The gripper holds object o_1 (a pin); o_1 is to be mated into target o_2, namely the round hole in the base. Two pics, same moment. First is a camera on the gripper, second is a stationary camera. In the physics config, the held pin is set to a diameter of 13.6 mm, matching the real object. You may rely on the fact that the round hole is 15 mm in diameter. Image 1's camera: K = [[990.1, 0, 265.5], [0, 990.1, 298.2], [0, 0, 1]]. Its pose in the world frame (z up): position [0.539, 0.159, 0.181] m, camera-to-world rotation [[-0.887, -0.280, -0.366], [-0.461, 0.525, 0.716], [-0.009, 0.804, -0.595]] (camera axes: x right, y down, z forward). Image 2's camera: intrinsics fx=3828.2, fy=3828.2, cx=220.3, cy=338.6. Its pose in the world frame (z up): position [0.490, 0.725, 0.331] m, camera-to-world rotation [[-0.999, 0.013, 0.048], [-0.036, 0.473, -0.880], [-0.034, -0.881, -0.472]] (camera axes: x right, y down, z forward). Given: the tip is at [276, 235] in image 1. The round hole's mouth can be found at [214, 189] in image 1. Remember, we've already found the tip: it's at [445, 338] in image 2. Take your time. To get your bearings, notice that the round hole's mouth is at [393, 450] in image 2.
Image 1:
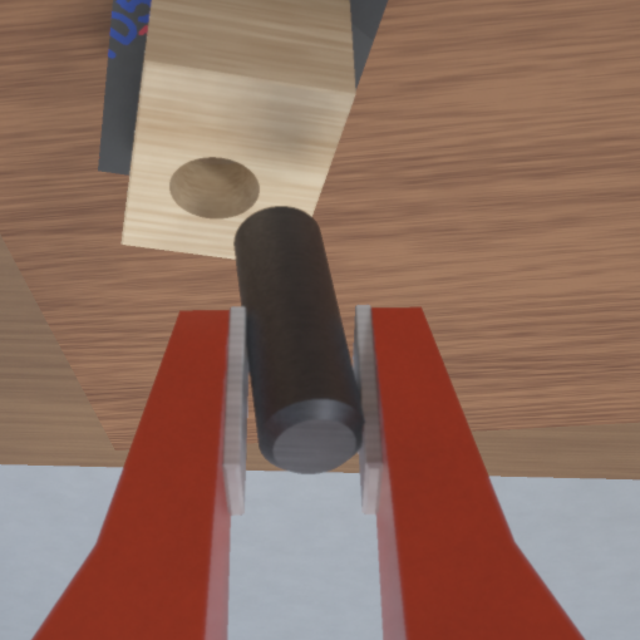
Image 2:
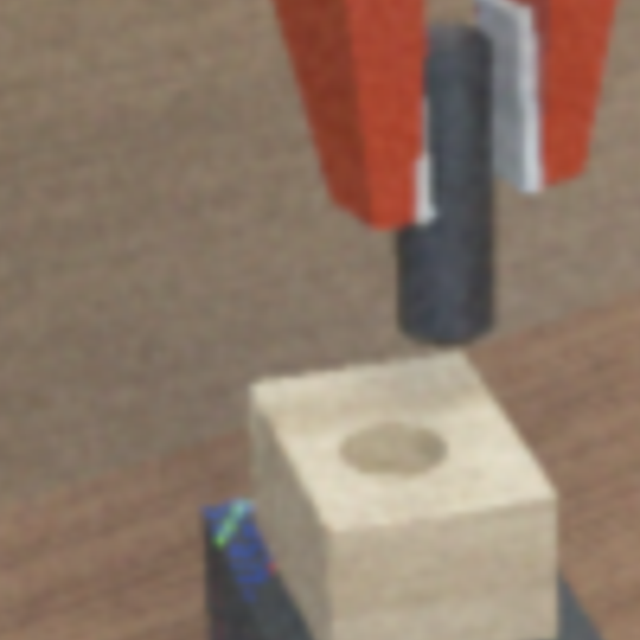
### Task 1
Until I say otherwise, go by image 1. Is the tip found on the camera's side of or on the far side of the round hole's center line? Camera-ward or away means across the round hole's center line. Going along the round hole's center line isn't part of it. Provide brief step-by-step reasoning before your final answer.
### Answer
Image 1: tip at [276, 235], round hole at [214, 189]
Image 2: tip at [445, 338], round hole at [393, 450]
Let g be the gap along the axis, d the offset away from image 1's camera, and s the offset to the right in image 1
s ≈ 10.1 mm
In image 1 it looks 6.5 mm out along the axis: 0.73 g + 0.68 d - 0.03 s = 6.5
In image 2 it looks 15.3 mm out along the axis: 0.87 g - 0.45 d + 0.21 s = 15.3
Solving: g = 13.1 mm, d = -4.0 mm
So: camera's side
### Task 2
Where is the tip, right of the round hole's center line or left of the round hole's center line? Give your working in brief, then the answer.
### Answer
Tip at [276, 235], round hole at [214, 189]
Gap along the axis ≈ 13.0 mm
Pushed straight in, it lands at [276, 173]
Its miss has a component of 61.6 px right
Scale that way ≈ 6.1 px/mm
Offset = 61.6 / 6.1 = 10.1 mm
So: right
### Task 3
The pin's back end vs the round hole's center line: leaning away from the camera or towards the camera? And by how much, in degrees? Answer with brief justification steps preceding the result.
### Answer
Tip at [276, 235]
30 mm back along its center line: [301, 373]
If it were straight, that would be at [276, 403]
The difference has a component of 25.3 px towards the camera
At about 3.91 px/mm, that's 25.3 / 3.91 = 6.5 mm
Its back end leans asin(6.5 / 30) = 13° that way, so its tip points away from the camera
So: 13° towards
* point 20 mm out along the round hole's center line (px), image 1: [209, 285]
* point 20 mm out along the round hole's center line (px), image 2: [391, 321]
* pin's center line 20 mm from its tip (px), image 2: [444, 195]
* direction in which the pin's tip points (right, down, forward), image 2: [0.02, 0.97, 0.25]
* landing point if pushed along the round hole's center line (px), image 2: [446, 420]
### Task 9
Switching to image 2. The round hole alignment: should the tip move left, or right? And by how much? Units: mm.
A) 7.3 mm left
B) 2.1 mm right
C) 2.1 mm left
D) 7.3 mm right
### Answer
A
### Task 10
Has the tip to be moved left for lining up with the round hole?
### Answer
yes
